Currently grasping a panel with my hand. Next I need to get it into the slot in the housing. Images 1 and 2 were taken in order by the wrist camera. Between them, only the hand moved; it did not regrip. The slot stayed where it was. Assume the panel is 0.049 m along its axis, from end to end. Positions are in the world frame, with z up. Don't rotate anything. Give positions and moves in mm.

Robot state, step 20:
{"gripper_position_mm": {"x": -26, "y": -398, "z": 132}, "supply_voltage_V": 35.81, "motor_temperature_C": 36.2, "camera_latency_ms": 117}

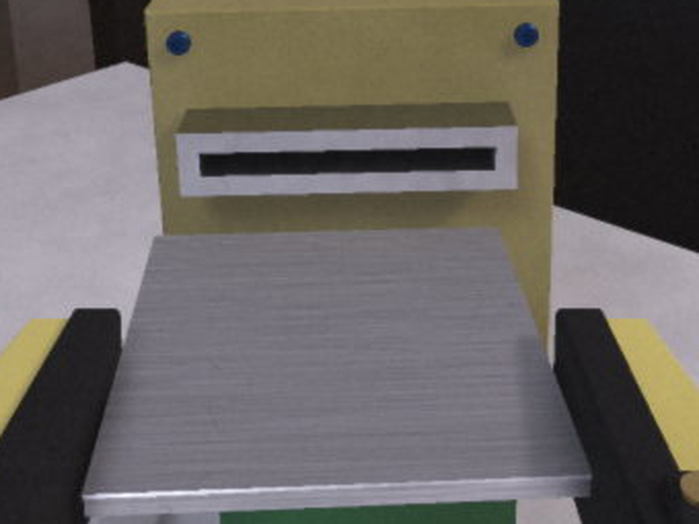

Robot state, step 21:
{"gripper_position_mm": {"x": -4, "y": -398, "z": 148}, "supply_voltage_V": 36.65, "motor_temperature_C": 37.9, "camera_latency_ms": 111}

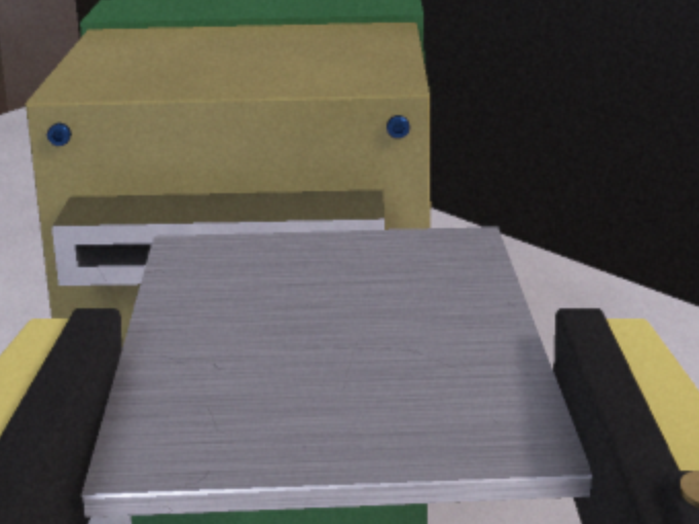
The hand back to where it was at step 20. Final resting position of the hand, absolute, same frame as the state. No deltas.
{"x": -26, "y": -398, "z": 132}
